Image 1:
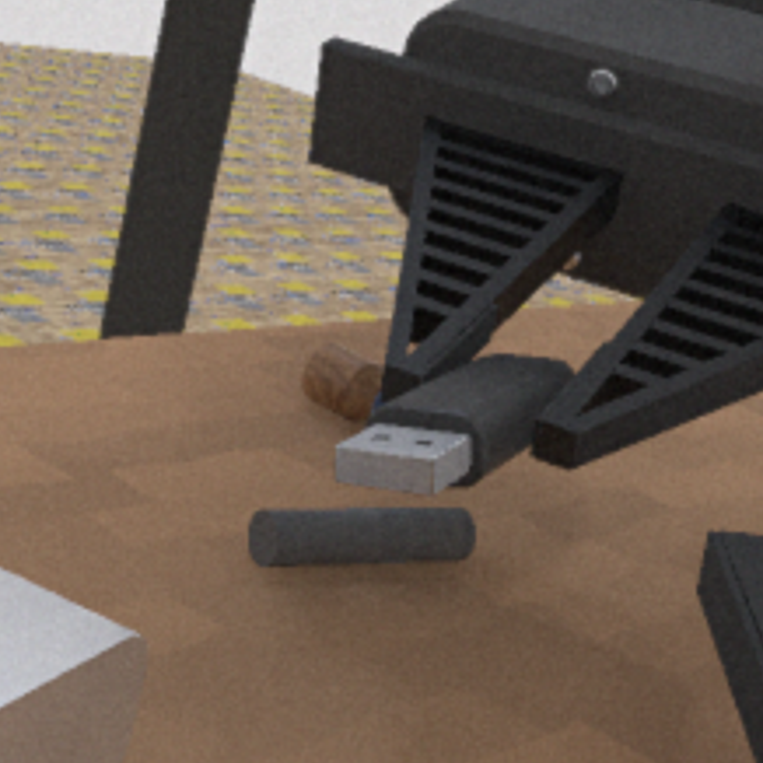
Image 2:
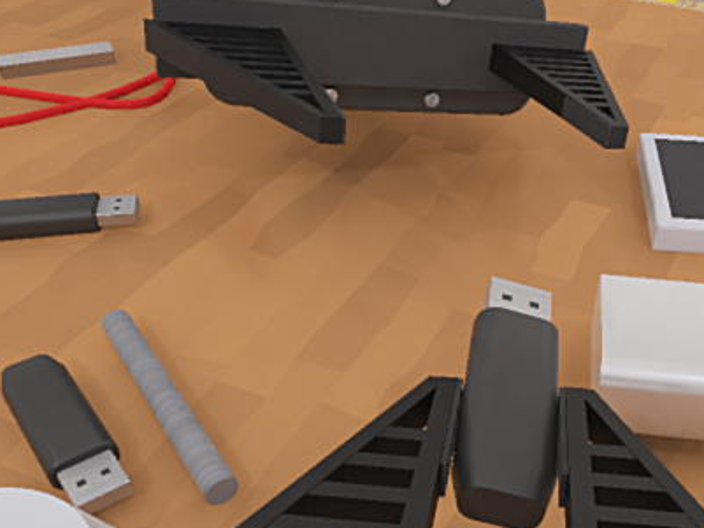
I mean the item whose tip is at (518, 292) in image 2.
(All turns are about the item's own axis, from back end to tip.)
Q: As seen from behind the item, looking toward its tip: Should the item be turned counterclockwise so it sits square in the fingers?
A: Yes
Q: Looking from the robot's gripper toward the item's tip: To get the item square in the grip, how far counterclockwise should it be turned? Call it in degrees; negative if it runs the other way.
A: 13
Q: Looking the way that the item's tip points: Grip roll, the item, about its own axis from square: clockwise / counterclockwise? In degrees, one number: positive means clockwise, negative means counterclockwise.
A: 13
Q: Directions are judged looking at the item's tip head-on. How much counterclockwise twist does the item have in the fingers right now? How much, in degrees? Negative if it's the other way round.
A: 13
